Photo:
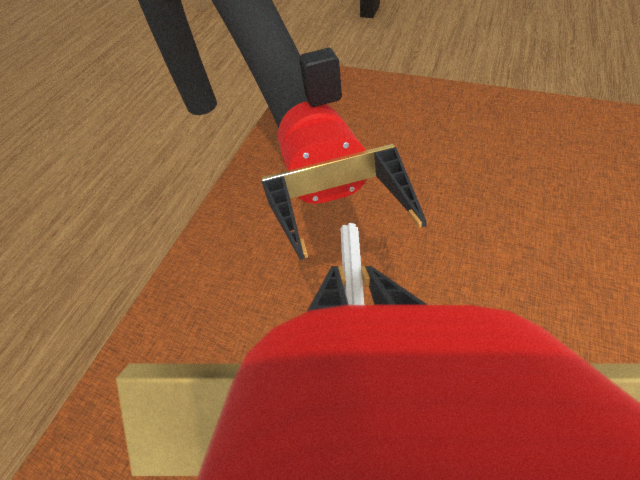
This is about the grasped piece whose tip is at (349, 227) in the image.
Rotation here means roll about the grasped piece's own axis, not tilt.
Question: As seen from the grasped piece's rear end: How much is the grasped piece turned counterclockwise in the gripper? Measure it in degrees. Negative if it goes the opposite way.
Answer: -17
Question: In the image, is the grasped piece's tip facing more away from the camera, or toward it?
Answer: away
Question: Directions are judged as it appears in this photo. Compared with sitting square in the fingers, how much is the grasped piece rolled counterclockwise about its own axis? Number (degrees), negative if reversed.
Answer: -17
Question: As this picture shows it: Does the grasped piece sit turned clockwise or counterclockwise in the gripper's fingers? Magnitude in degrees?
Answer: clockwise, 17 degrees
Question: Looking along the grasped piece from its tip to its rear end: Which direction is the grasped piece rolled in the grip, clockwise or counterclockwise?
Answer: counterclockwise
